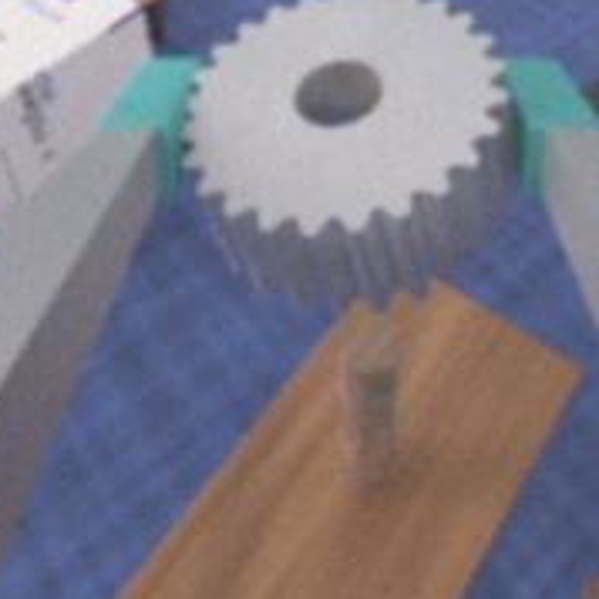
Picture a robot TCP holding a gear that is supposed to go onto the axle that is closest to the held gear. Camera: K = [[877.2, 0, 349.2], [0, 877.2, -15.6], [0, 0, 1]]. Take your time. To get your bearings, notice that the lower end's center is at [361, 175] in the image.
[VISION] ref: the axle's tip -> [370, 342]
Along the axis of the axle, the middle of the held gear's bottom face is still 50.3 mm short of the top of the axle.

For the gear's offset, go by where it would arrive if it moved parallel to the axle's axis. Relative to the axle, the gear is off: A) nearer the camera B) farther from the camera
A
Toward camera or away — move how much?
3.2 mm away from the camera.
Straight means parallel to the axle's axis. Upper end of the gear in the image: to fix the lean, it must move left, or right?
right
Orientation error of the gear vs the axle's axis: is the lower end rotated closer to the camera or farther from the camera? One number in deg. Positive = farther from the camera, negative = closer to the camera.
0.0
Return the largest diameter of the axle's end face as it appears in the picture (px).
61 px
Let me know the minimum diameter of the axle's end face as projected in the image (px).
57 px
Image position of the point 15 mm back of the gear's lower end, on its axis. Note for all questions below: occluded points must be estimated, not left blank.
[340, 101]
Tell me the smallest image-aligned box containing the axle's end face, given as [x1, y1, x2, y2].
[339, 314, 400, 372]
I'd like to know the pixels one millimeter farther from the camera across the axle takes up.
5.3
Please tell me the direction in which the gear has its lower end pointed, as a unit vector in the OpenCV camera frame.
[0.19, 0.77, 0.62]
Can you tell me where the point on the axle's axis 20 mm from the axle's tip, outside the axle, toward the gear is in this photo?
[371, 278]
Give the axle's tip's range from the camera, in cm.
16.8 cm
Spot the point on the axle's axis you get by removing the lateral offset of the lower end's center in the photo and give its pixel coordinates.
[375, 158]
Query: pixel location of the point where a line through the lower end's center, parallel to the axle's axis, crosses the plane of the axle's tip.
[359, 359]
